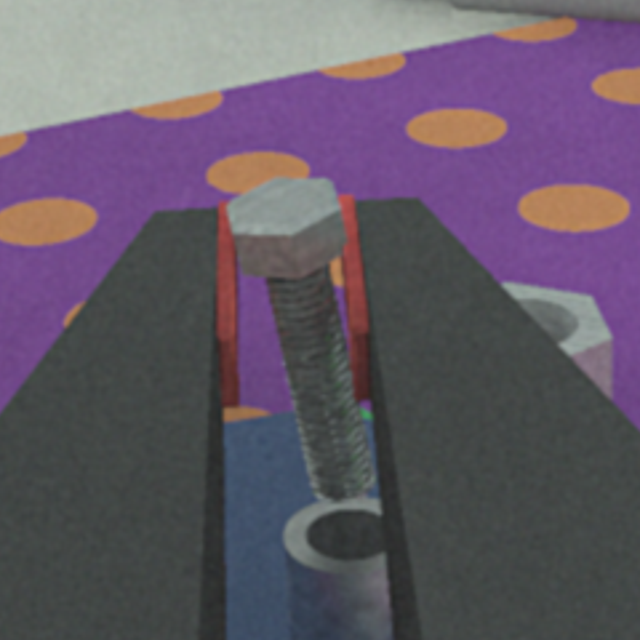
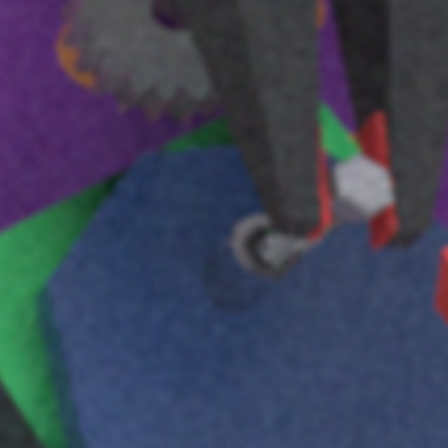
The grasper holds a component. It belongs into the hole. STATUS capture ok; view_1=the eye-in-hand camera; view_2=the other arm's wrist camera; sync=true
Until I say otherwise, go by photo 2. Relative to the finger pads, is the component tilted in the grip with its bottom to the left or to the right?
left

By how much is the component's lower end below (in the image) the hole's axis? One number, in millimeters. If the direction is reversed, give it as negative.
1.6

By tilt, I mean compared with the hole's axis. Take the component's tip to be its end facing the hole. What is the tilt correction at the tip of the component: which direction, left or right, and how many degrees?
Right, 9°

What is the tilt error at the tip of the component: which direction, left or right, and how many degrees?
Left, 9°

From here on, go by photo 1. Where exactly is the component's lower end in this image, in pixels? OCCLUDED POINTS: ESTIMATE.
(344, 485)

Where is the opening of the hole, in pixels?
(350, 534)

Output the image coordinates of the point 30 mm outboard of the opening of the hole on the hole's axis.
(329, 68)

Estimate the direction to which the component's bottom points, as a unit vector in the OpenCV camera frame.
[0.21, 0.91, 0.37]

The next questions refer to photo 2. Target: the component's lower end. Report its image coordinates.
(275, 251)

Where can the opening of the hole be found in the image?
(266, 246)

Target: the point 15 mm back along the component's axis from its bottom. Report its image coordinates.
(343, 199)

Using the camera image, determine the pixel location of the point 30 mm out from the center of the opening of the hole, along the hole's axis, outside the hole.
(368, 139)

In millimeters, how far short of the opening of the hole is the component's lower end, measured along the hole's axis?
2.4 mm

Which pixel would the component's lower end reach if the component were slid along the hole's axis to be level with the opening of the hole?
(268, 258)

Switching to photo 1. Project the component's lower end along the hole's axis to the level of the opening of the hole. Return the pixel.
(345, 519)
